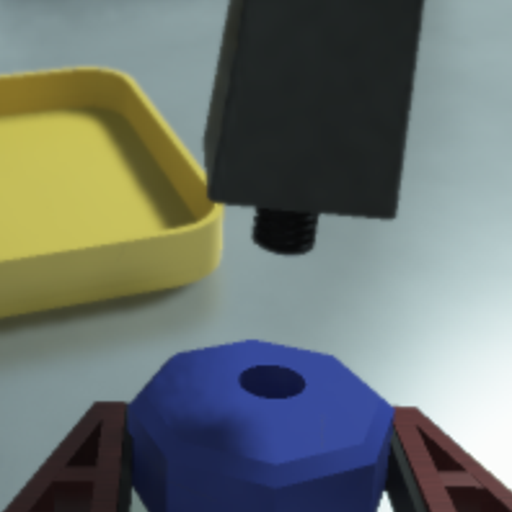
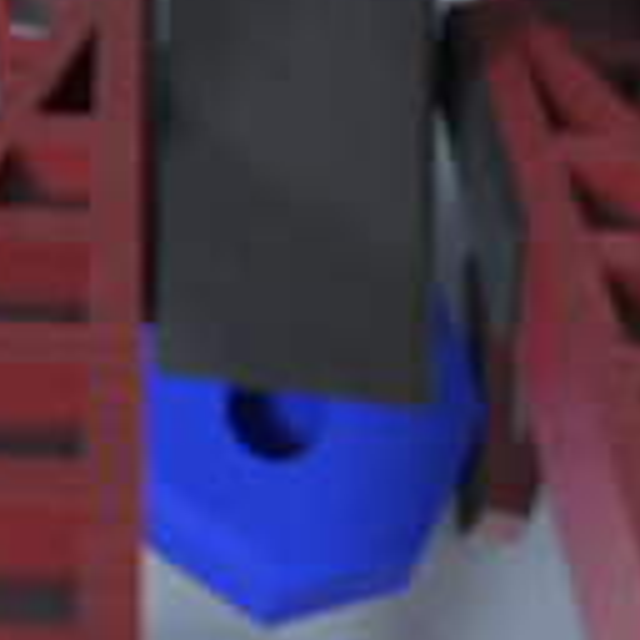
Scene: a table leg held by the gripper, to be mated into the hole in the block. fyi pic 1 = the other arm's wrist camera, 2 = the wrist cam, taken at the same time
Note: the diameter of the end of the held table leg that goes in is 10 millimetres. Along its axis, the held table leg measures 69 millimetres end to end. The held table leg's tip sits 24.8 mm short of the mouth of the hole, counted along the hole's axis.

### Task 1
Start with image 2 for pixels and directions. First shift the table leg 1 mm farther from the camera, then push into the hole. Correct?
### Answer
No. That move goes the wrong way. Swing the table leg's rear end 5° right and 4° closer to the camera, pivoting on its tip. Move the table leg 1 mm closer to the camera. Then push it straight in.
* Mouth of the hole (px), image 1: (271, 381)
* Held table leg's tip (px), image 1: (282, 242)
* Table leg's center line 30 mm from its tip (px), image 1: (312, 52)
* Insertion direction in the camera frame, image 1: [-0.03, 0.95, 0.30]
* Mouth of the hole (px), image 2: (274, 408)
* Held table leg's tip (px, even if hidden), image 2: (294, 306)
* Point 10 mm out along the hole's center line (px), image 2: (282, 375)
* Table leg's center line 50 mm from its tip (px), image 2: (304, 20)
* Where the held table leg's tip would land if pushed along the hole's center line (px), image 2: (274, 394)
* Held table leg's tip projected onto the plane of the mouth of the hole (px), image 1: (273, 386)
